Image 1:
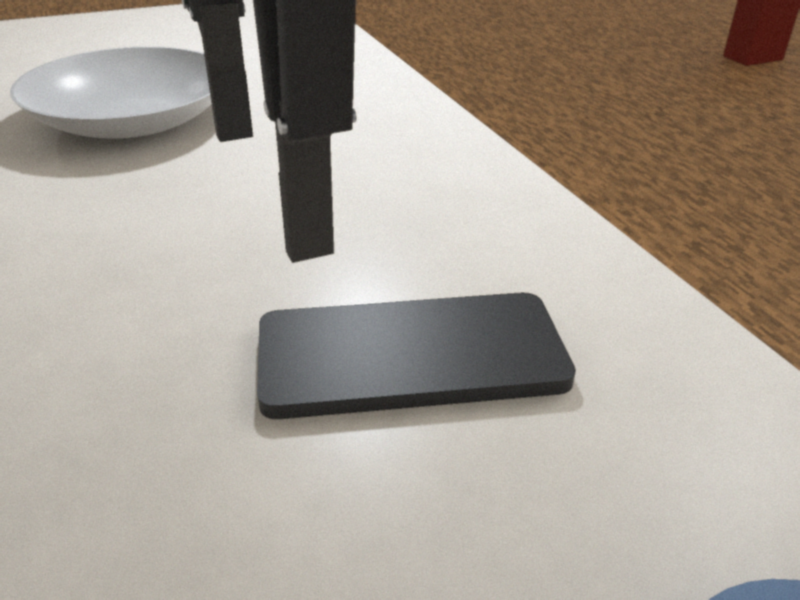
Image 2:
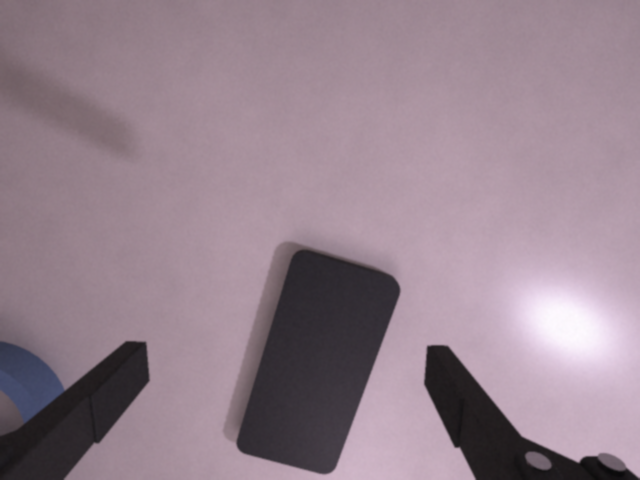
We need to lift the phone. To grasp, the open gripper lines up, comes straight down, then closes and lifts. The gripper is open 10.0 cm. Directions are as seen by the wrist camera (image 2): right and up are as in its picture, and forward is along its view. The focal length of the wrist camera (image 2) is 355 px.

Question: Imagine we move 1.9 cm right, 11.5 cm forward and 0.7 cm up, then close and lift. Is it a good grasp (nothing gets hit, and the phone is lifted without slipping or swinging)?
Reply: Yes.
